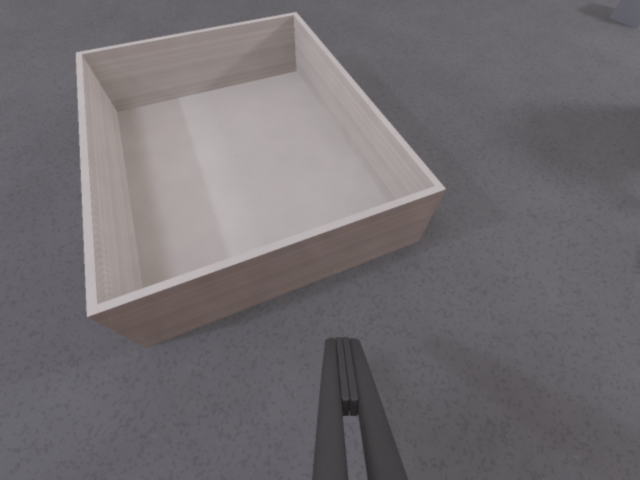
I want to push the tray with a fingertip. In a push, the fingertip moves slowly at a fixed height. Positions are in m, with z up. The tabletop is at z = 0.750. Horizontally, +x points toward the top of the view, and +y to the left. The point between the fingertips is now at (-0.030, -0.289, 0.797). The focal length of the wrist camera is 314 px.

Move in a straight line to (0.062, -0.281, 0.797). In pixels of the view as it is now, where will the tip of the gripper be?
(321, 175)

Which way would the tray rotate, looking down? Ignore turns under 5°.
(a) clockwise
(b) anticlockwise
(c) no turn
b
